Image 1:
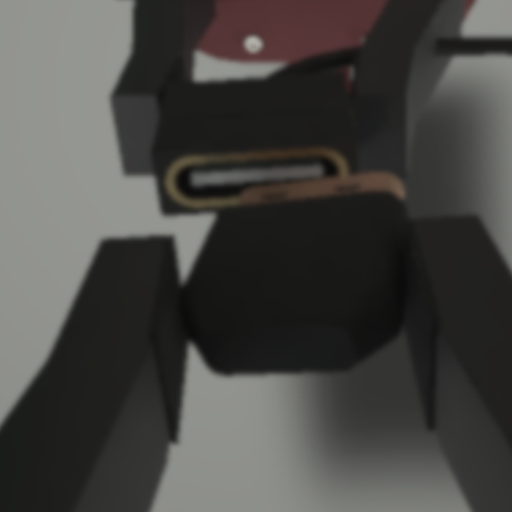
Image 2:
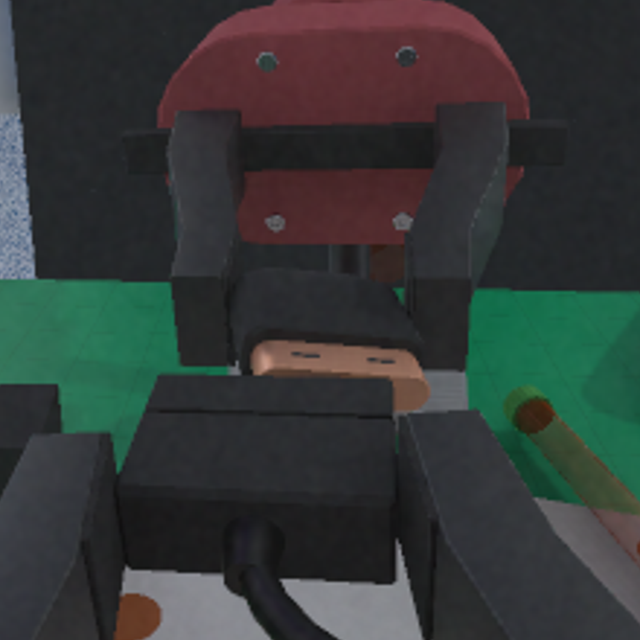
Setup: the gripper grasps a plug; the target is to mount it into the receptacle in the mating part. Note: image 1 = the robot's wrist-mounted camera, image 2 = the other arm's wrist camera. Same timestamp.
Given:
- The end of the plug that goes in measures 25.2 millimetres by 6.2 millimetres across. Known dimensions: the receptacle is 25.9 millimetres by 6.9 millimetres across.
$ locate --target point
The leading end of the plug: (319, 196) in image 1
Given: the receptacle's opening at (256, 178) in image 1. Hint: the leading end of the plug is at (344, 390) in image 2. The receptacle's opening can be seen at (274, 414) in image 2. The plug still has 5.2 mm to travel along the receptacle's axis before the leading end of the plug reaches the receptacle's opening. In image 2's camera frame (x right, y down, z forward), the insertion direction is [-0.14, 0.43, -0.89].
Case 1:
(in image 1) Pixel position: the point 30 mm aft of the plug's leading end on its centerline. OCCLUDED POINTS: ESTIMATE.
(277, 341)
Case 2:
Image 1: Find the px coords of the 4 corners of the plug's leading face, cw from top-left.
(236, 188), (397, 168), (406, 205), (248, 221)
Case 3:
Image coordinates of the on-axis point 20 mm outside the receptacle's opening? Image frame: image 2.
(287, 339)
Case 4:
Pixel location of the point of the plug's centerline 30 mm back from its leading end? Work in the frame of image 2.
(309, 293)
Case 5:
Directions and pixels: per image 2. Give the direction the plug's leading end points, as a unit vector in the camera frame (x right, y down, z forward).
[0.09, 0.42, -0.90]
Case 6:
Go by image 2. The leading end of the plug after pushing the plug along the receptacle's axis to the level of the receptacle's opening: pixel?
(343, 412)
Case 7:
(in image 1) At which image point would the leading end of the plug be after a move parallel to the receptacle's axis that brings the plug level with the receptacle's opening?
(317, 177)
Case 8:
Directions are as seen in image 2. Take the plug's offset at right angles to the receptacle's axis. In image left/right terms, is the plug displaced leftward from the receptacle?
No
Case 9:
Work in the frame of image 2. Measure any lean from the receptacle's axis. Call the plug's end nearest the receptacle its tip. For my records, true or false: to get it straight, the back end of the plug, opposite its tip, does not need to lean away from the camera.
True
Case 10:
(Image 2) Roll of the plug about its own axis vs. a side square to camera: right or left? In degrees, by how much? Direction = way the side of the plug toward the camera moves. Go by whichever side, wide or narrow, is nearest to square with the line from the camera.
right, 28 degrees
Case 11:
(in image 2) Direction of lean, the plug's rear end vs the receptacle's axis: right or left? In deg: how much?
left, 13 degrees
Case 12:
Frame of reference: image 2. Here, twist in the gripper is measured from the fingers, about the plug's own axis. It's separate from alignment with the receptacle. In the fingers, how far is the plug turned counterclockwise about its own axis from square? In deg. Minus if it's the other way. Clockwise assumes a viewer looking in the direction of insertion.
12
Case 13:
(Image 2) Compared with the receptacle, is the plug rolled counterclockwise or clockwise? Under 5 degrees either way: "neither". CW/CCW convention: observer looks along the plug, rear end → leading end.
counterclockwise
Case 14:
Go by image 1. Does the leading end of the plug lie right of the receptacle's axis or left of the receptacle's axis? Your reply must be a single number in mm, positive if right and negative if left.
9.4
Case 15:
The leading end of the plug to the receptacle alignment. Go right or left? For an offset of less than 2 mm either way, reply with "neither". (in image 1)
left
